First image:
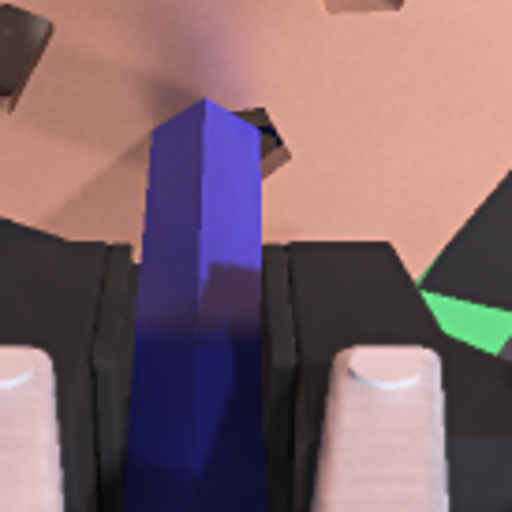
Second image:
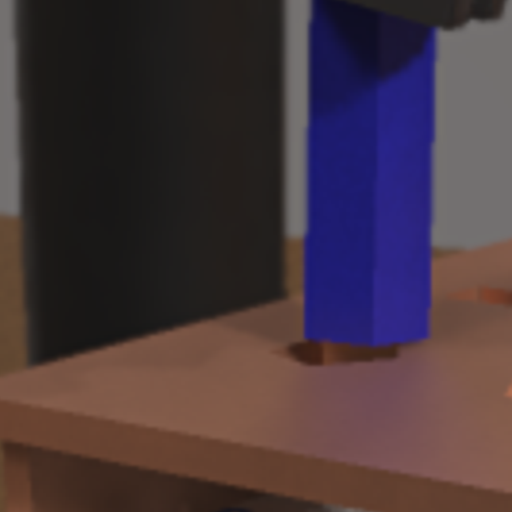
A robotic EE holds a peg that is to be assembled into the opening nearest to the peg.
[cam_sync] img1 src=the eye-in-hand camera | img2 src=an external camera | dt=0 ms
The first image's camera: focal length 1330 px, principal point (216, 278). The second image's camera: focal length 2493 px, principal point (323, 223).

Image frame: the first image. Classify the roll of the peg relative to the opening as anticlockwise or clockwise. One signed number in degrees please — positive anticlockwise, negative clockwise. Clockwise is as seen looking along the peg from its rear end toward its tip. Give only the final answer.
29

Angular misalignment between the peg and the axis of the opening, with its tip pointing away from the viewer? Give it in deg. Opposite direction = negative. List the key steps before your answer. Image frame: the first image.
If it were straight, the peg would be seen about 38° from end-on
It's seen about 35° from end-on
Its rear end leans 38 - 35 = 3° toward the viewer, so its tip points away from the viewer
=> 3

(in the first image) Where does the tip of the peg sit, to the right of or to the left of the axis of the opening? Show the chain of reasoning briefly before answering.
Tip at (206, 144), opening at (233, 151)
Gap along the axis ≈ 0.6 mm
Pushed straight in, it lands at (205, 140)
Its miss has a component of 26.8 px to the left
Scale that way ≈ 9.88 px/mm
Offset = 26.8 / 9.88 = 2.7 mm
=> Left

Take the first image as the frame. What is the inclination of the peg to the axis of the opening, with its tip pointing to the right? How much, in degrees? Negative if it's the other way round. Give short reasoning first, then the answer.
Tip at (206, 144)
30 mm back along its center line: (199, 350)
If it were straight, that would be at (226, 360)
The difference has a component of 26.1 px to the left
At about 11.94 px/mm, that's 26.1 / 11.94 = 2.2 mm
Its rear end leans asin(2.2 / 30) = 4° that way, so its tip points to the right
=> 4

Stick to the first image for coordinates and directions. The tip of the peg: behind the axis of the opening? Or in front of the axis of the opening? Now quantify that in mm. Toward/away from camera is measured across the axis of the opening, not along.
1.8 mm in front

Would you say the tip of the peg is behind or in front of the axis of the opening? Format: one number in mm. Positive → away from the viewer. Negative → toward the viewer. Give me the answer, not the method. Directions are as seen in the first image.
-1.8
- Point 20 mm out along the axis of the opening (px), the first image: (250, 285)
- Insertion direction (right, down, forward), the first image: [-0.06, -0.68, 0.73]
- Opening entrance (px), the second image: (339, 350)
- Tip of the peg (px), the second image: (363, 335)
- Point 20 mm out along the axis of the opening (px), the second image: (331, 114)
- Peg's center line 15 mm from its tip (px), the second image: (367, 159)
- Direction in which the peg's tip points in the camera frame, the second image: [-0.02, 0.99, 0.10]
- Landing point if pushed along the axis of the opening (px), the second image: (364, 342)
